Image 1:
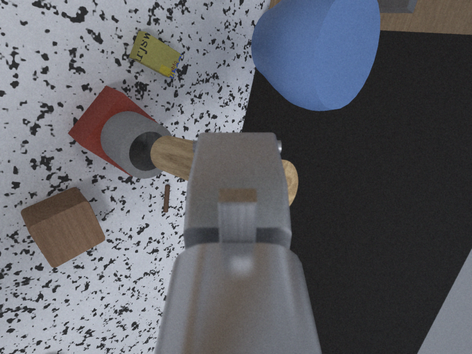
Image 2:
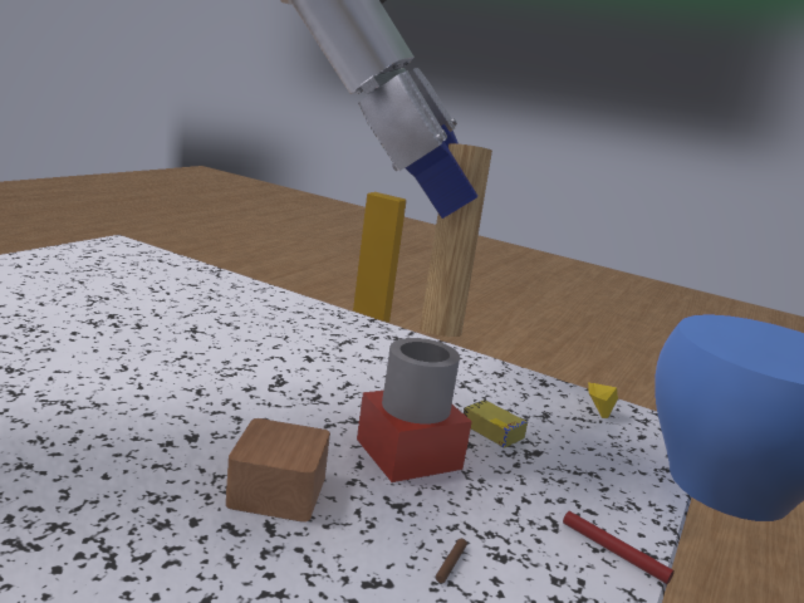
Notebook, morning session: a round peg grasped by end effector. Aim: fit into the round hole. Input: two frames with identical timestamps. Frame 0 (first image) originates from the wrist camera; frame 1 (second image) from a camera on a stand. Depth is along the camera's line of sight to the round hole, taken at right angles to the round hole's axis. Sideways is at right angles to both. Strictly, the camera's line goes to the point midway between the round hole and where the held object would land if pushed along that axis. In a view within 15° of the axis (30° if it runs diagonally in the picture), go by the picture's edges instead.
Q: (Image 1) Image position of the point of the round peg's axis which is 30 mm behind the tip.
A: (188, 159)
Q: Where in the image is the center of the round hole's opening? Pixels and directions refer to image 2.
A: (425, 351)
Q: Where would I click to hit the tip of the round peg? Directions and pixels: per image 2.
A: (440, 331)
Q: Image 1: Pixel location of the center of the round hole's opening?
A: (149, 151)
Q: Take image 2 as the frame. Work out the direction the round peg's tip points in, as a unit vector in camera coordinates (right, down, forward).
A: [-0.15, 0.98, 0.13]
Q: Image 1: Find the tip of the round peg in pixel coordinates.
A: (167, 153)
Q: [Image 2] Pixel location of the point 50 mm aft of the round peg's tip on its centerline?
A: (454, 249)
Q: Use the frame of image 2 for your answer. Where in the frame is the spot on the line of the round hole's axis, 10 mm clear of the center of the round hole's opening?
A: (427, 336)
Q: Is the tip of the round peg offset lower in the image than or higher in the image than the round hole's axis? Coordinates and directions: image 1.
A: higher
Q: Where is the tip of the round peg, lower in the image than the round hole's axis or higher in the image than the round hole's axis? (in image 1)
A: higher
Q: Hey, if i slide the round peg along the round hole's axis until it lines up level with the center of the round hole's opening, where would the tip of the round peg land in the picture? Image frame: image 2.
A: (437, 353)
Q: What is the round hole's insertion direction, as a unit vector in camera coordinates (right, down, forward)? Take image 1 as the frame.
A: [-0.66, -0.37, 0.66]
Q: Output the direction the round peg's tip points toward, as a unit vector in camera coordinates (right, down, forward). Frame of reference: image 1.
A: [-0.63, -0.20, 0.75]
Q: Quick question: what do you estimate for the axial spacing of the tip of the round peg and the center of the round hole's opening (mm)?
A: 14.2 mm
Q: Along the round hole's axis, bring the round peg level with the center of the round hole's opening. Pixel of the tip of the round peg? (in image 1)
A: (157, 147)
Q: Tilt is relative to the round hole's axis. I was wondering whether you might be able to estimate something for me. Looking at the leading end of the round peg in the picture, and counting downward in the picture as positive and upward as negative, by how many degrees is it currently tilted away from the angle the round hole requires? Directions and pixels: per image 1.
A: +7°
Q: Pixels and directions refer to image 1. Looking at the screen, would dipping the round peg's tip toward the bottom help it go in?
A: No
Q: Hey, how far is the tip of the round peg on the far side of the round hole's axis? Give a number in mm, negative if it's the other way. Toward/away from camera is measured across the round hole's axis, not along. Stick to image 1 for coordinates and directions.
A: 4.1
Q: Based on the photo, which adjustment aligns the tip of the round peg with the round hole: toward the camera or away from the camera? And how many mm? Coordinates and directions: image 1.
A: toward, 4.1 mm
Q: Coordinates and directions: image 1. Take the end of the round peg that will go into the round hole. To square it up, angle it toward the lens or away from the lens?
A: Toward the lens
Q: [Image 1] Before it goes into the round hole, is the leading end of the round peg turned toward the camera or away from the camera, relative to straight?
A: away
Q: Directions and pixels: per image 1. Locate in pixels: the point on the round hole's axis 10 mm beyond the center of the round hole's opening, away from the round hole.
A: (155, 155)
